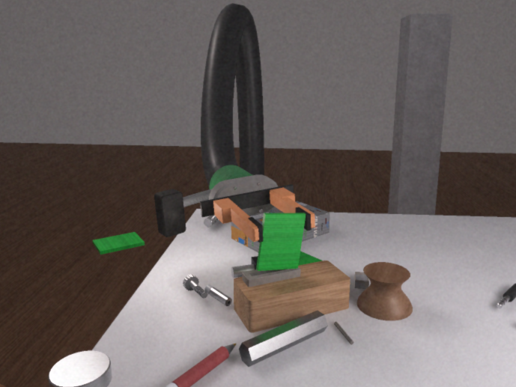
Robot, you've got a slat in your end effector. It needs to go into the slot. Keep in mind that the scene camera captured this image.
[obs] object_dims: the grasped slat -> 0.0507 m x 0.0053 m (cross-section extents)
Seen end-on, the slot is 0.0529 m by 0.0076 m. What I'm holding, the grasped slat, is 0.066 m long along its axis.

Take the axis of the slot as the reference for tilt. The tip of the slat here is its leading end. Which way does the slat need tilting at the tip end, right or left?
Right
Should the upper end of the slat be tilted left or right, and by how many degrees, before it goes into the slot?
Left, 7 degrees
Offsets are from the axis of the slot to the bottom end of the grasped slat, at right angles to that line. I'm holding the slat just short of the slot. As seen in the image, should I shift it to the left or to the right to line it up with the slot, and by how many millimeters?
To the left, 6.5 mm
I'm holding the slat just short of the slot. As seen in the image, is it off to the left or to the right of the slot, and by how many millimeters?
To the right, 6.5 mm
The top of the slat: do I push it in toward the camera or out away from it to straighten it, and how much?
In toward the camera, 3 degrees
